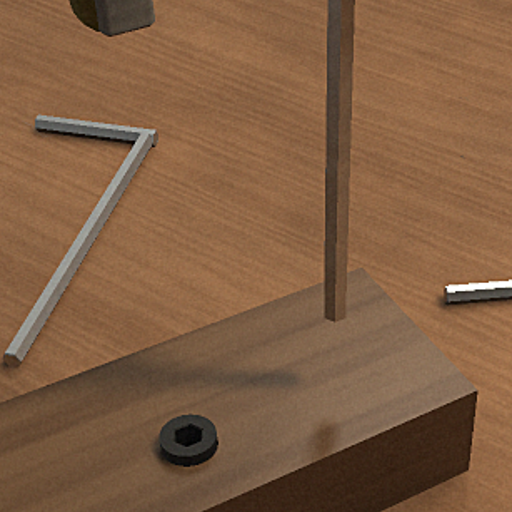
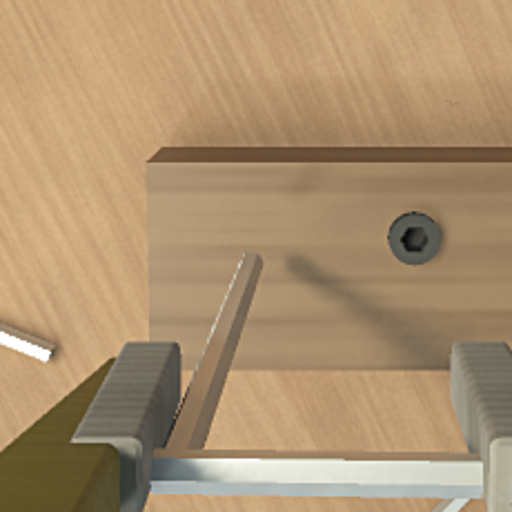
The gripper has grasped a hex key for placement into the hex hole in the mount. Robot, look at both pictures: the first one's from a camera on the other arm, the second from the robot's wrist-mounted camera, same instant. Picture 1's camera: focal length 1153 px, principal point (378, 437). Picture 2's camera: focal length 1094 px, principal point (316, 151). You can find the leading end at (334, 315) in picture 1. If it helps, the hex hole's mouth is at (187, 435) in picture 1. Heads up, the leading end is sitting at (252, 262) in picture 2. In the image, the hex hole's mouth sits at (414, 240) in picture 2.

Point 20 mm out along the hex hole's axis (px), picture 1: (173, 339)
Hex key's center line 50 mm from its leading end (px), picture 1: (340, 10)
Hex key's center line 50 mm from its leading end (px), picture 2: (213, 365)
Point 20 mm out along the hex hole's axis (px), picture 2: (426, 268)
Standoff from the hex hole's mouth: 11.8 mm
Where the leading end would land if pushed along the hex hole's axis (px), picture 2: (256, 246)
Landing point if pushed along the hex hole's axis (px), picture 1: (335, 369)

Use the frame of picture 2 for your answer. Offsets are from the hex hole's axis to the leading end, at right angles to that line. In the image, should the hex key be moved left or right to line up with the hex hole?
Right

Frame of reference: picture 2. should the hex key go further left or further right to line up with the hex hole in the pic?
further right

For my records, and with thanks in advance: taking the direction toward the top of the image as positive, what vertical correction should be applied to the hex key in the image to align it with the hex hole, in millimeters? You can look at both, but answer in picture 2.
+1.1 mm

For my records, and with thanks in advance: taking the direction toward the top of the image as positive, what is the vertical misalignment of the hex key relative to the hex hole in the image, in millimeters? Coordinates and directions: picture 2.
-1.1 mm

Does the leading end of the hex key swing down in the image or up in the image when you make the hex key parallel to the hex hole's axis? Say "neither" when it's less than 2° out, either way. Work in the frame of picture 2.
neither

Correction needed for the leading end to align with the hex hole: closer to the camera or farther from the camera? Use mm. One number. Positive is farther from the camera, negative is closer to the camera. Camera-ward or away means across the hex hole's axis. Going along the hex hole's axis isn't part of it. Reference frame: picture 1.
-12.3

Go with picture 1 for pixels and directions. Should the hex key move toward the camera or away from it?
toward
